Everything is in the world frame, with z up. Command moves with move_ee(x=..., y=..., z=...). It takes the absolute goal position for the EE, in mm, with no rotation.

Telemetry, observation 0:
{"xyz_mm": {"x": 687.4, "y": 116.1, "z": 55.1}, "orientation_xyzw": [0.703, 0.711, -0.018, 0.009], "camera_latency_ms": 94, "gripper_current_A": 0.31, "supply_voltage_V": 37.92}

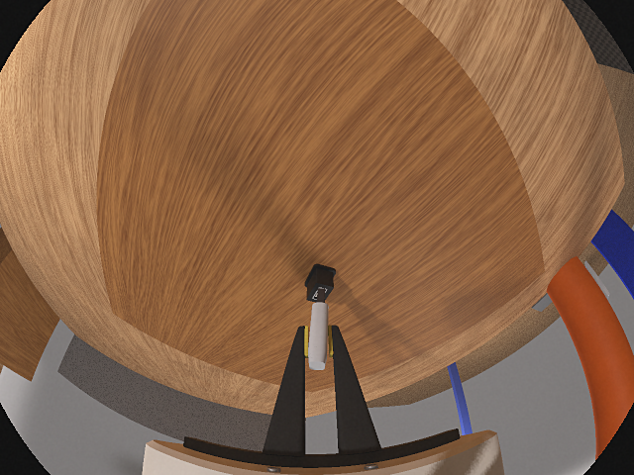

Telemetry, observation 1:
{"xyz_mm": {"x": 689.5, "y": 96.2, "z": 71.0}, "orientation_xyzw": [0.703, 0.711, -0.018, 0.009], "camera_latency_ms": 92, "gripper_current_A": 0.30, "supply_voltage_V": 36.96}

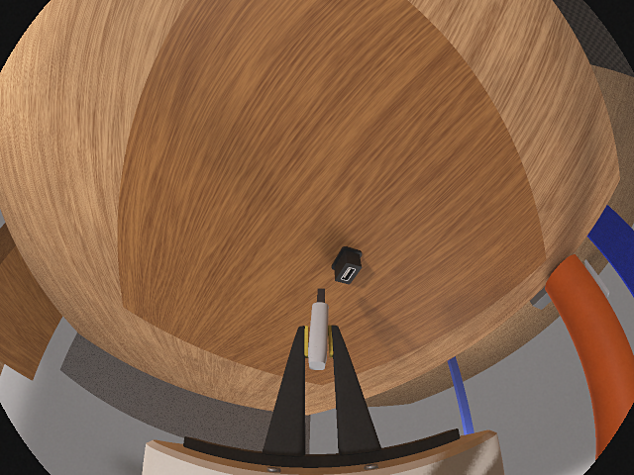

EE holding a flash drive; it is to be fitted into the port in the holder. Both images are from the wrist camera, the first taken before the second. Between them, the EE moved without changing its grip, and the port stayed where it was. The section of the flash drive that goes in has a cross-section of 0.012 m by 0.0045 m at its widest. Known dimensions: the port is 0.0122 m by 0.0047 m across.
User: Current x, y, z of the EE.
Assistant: {"x": 689.5, "y": 96.2, "z": 71.0}
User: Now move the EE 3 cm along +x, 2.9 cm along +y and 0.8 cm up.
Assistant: move_ee(x=719.5, y=125.2, z=79.0)
